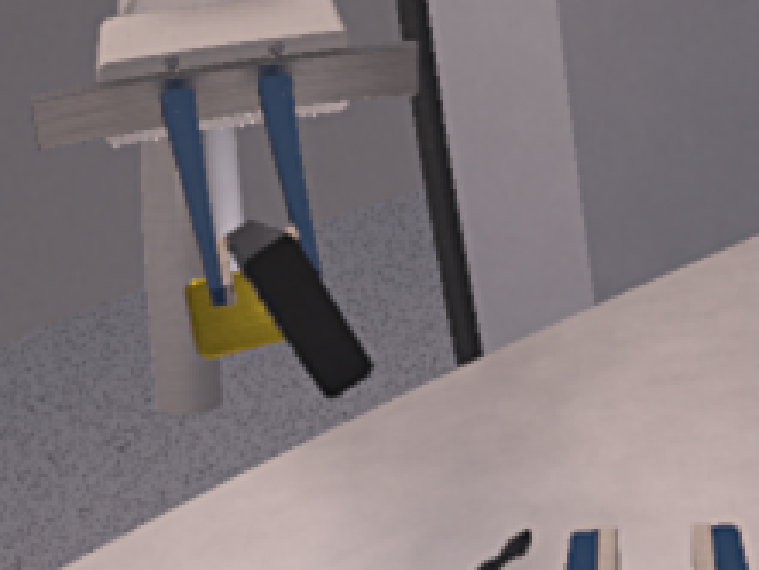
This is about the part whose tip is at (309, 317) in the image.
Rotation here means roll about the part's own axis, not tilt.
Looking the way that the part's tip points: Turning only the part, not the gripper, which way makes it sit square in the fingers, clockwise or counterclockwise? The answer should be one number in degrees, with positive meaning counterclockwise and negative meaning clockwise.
+24
